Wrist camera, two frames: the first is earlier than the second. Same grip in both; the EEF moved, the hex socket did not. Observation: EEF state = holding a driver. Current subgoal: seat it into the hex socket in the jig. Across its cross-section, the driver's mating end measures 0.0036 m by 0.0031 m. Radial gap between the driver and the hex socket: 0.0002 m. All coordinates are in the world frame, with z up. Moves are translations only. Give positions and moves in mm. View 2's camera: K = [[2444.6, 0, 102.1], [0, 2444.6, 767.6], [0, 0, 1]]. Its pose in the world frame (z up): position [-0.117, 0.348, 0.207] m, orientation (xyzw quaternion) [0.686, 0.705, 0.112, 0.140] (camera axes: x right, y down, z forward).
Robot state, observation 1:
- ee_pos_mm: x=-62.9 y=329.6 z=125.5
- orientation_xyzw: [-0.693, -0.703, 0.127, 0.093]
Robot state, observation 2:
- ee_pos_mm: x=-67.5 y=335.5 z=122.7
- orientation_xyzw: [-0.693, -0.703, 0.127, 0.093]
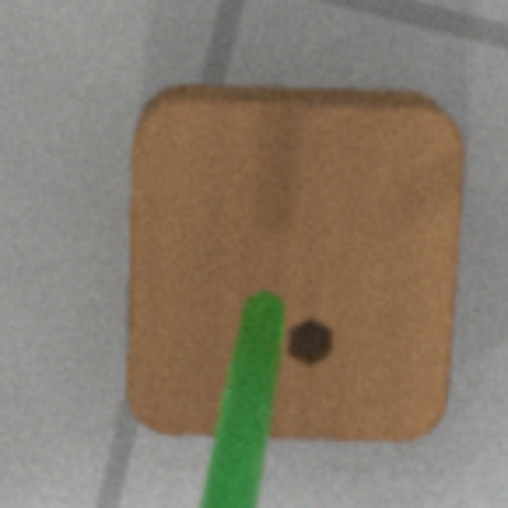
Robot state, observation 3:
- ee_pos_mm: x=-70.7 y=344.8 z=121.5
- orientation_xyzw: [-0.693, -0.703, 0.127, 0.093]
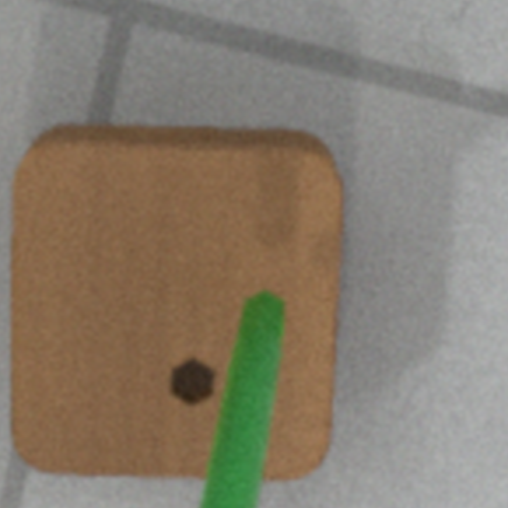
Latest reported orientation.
[-0.693, -0.703, 0.127, 0.093]
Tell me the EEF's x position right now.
-70.7
